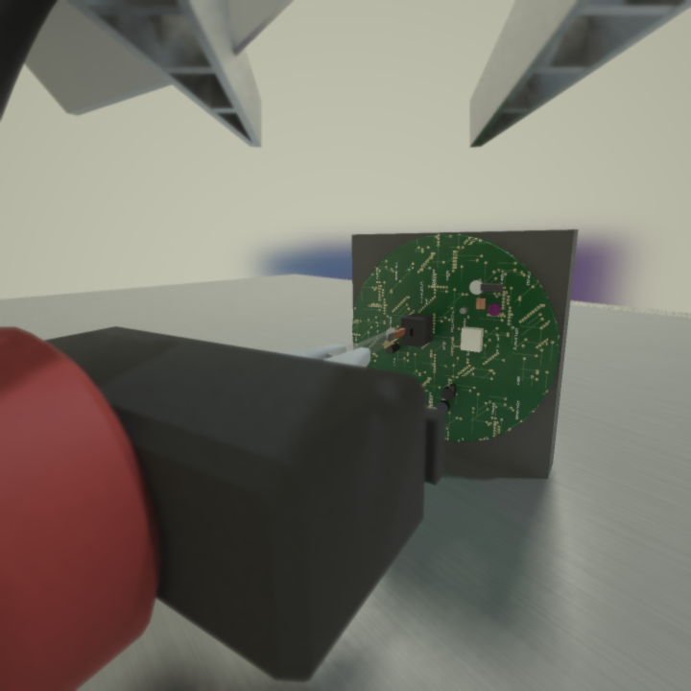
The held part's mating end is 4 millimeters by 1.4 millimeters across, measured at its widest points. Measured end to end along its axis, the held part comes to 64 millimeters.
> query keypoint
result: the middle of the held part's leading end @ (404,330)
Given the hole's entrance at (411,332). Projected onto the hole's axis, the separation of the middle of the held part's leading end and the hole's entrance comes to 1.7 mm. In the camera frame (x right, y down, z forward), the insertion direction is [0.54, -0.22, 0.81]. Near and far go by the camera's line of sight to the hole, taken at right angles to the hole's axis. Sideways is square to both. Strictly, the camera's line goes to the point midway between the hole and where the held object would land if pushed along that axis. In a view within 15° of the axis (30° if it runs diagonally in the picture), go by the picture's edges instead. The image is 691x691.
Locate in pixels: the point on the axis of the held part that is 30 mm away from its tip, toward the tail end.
(375,344)
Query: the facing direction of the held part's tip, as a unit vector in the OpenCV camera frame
[0.54, -0.22, 0.81]
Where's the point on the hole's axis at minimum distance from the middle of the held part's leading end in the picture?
(409,333)
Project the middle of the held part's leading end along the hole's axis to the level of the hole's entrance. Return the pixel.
(406,329)
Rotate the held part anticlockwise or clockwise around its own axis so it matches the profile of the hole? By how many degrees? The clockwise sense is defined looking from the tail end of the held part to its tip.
Unclear from this view: somewhere between 5 degrees clockwise and 28 degrees anticlockwise. A closer look or another angle would help.
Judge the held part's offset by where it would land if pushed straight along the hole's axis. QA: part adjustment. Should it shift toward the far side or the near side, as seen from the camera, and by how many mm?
Near side, 1.9 mm
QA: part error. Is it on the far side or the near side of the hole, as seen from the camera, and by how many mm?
Far side, 1.9 mm
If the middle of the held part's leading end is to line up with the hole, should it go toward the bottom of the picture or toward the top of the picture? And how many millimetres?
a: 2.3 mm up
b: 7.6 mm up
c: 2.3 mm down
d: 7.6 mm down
c
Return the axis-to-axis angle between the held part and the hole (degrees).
0 degrees
